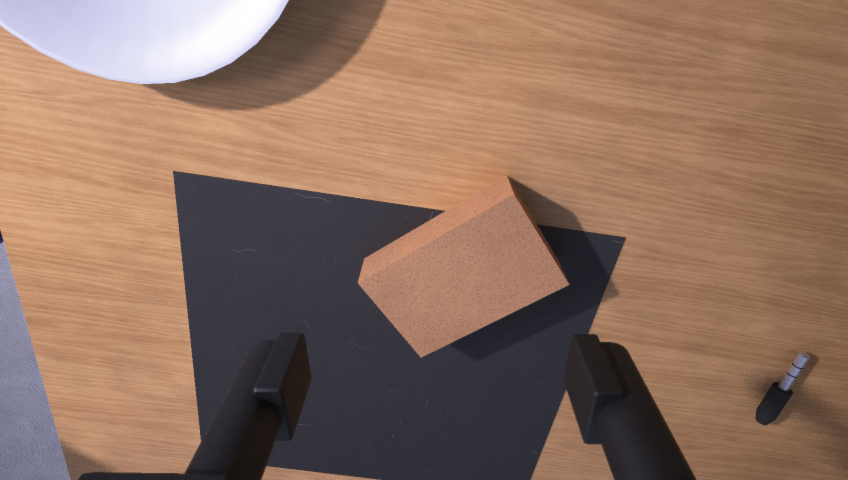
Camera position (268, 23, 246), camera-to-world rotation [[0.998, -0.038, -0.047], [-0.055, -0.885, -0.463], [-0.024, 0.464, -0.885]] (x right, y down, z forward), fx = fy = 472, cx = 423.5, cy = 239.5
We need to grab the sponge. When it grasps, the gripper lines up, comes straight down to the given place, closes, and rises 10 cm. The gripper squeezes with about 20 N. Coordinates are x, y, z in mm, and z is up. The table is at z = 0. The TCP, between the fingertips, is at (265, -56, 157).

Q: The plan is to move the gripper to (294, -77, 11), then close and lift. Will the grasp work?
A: No.

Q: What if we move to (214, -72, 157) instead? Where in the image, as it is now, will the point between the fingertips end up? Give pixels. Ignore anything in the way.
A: (246, 408)

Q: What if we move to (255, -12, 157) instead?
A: (376, 192)
